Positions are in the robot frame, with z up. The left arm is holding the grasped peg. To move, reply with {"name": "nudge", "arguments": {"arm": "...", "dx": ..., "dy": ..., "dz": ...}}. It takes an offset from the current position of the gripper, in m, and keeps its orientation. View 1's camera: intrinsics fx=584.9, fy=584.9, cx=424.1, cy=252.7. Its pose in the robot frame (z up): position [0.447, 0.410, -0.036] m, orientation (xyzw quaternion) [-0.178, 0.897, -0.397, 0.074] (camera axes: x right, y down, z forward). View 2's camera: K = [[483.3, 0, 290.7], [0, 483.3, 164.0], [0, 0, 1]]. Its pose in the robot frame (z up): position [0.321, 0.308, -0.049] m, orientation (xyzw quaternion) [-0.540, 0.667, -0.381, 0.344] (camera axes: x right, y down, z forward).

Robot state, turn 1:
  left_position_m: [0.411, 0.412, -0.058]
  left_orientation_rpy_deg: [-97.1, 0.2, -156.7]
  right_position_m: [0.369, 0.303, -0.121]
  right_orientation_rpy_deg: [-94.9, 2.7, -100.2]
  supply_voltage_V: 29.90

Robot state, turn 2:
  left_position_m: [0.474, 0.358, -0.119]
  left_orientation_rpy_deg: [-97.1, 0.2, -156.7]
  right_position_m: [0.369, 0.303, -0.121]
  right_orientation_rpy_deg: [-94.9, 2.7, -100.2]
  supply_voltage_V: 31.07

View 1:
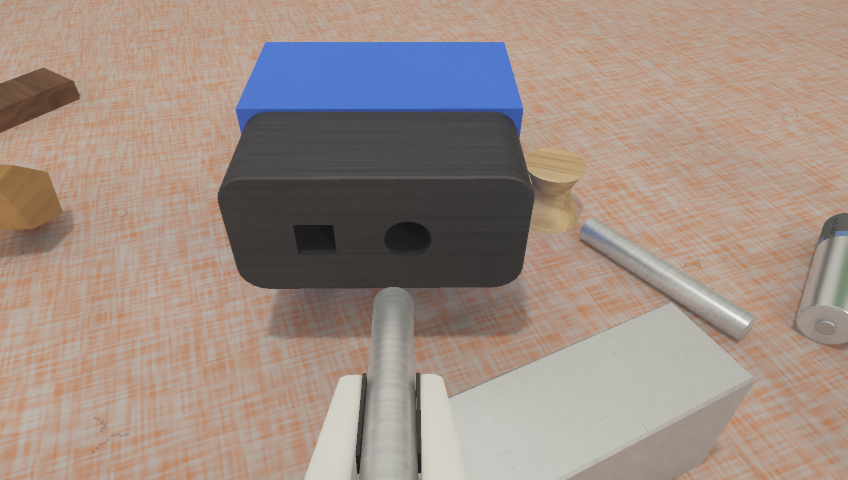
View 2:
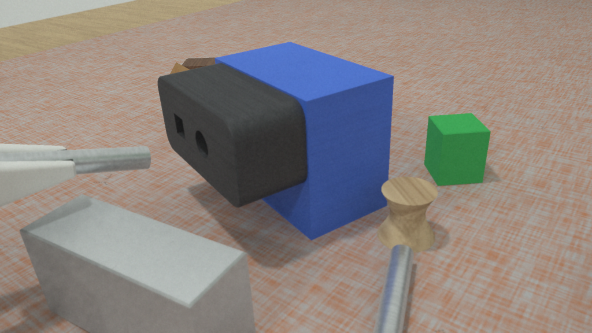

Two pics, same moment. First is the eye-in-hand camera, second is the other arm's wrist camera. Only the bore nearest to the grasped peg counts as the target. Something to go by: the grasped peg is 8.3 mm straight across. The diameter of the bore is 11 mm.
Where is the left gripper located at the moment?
[0.474, 0.358, -0.119]
